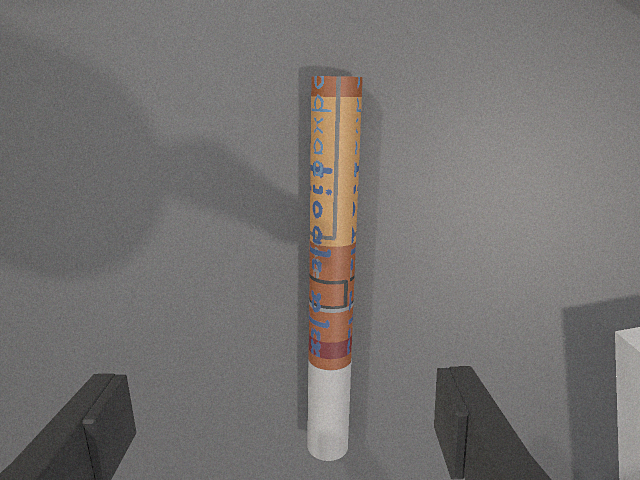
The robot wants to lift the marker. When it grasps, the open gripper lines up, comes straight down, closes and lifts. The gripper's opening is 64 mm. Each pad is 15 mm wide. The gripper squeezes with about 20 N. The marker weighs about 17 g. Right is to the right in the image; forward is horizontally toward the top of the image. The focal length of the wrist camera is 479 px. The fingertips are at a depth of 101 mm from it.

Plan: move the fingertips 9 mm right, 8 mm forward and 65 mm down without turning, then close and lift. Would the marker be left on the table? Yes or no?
Yes
